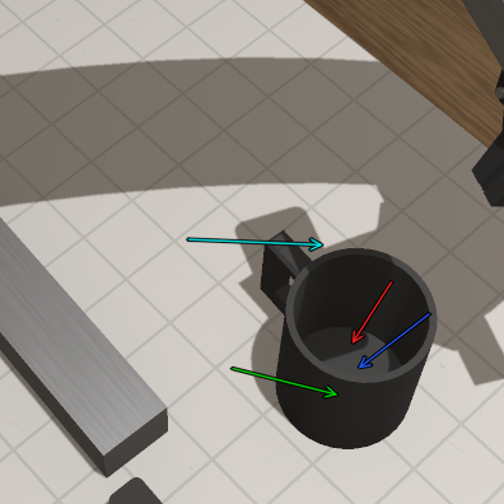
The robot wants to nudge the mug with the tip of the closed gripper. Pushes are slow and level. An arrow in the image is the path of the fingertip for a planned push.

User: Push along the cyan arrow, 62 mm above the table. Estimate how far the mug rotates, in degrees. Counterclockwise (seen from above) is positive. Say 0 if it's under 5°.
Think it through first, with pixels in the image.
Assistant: The push goes from (188, 239) to (321, 244).
In the image, it goes mostly right.
The center of mass is at (342, 346). Projected to the push's height, it's at (347, 322).
The push's line passes above the center of mass.
Pushing right, above the center of mass, turns it clockwise.
Answer: -33
